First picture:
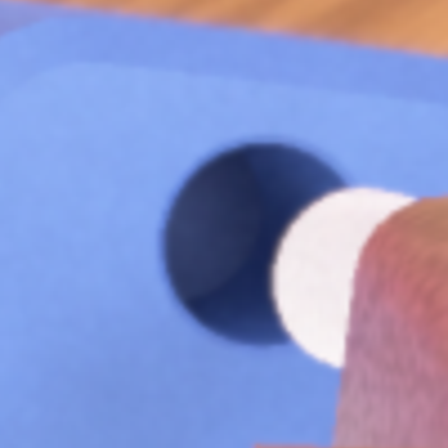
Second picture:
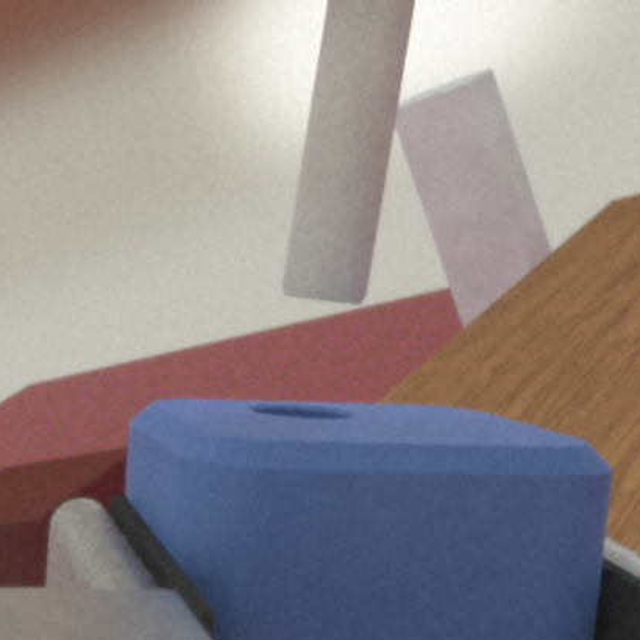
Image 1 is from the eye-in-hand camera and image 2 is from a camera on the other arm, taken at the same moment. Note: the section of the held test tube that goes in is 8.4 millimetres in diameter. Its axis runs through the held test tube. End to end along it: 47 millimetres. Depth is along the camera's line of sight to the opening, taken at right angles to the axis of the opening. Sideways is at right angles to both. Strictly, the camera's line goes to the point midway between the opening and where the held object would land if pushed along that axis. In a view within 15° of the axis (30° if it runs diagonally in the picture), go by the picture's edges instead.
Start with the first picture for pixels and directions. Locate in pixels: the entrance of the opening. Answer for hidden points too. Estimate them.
(266, 245)
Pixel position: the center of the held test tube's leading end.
(353, 276)
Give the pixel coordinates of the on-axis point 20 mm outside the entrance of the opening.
(382, 288)
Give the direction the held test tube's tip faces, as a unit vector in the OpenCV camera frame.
[-0.14, -0.05, 0.99]
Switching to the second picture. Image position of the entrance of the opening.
(300, 411)
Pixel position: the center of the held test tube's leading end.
(322, 300)
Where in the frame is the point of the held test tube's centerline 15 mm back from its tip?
(346, 151)
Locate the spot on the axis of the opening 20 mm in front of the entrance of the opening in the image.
(316, 215)
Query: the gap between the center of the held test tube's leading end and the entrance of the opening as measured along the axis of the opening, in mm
11
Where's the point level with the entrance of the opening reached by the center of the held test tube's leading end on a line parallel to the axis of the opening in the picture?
(312, 411)
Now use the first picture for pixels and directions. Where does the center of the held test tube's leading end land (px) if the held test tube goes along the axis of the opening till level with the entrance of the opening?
(289, 252)
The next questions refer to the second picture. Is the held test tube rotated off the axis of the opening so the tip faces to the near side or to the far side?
near side
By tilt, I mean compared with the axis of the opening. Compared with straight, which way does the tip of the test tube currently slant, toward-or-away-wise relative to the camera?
Toward the camera
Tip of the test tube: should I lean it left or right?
Right.
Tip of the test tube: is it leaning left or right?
Left.
